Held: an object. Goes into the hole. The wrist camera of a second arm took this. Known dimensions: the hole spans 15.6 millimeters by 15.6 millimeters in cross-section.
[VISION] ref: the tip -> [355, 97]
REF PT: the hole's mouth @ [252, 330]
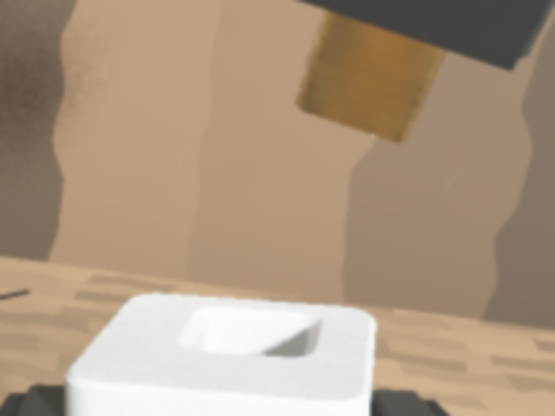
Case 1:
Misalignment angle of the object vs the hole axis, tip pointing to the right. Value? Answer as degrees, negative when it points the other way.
-15
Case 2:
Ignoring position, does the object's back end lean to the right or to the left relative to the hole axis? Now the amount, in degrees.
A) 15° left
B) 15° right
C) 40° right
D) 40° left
B
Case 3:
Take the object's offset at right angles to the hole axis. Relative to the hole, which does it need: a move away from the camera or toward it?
away
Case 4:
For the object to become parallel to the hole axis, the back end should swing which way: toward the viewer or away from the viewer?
Away
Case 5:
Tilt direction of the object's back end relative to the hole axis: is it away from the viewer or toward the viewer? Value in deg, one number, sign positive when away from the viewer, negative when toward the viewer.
-25
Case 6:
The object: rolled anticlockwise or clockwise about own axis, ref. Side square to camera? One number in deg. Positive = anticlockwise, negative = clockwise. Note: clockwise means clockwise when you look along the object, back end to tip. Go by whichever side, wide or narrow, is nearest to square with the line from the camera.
6
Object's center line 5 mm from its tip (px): [369, 63]
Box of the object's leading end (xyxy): [292, 52, 413, 146]
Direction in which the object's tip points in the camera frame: [-0.24, 0.69, 0.68]
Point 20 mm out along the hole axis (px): [256, 189]
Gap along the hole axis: 33 mm
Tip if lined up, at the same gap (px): [259, 92]
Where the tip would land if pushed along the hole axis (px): [340, 341]
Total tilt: 29°
